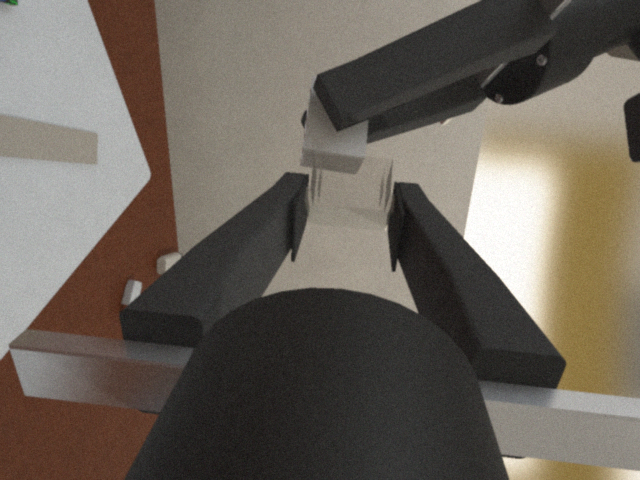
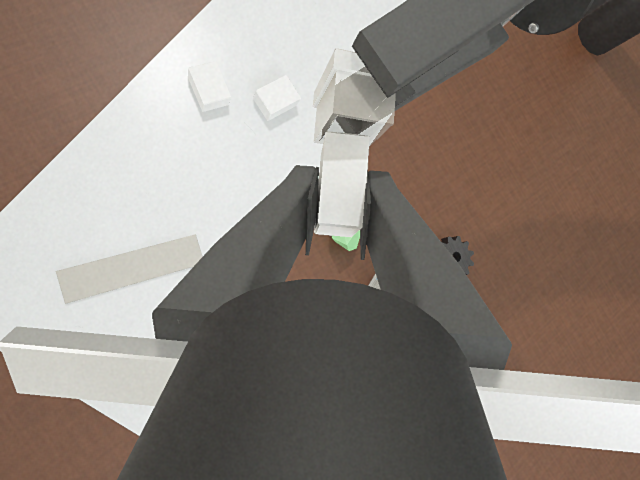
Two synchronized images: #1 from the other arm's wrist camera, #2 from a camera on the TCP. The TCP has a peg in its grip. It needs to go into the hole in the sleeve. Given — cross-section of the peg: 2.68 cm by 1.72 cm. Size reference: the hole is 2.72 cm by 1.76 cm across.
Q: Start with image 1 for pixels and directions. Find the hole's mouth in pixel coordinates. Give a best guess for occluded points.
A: (352, 167)

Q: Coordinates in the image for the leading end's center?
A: (331, 163)

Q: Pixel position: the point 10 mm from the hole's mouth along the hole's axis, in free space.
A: (354, 147)

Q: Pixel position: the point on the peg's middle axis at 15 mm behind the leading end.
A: (334, 133)

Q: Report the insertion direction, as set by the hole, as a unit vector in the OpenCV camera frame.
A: [-0.11, 0.96, -0.27]

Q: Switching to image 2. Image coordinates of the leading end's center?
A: (343, 144)

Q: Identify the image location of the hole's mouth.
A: (350, 134)

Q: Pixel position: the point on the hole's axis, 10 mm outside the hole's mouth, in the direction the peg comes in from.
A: (348, 158)

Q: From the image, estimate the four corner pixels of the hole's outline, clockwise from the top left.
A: (338, 117), (383, 125), (360, 148), (321, 141)

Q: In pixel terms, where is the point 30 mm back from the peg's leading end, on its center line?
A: (338, 214)

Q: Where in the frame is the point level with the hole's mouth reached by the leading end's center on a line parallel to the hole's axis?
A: (343, 141)

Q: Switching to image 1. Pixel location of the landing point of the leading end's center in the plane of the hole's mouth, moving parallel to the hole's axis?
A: (330, 165)

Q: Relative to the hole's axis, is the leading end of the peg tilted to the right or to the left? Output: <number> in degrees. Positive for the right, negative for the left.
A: 0

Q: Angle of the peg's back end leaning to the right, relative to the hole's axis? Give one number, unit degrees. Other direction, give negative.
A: 0

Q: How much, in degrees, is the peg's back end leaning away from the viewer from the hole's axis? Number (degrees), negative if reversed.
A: 0

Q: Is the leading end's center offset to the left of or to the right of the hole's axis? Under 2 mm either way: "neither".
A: left

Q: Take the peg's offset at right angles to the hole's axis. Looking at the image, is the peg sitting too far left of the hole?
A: Yes

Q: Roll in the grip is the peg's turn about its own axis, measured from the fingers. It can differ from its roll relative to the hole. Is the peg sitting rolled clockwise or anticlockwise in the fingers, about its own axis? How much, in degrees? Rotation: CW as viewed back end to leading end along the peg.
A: clockwise, 5°

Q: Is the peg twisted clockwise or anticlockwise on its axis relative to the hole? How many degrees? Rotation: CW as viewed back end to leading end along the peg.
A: anticlockwise, 9°

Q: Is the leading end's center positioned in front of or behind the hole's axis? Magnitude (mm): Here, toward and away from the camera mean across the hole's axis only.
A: behind, 0.2 mm

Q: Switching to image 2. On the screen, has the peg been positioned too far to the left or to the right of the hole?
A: It has been positioned too far to the left.

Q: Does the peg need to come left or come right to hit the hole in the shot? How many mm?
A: Right, 2.4 mm
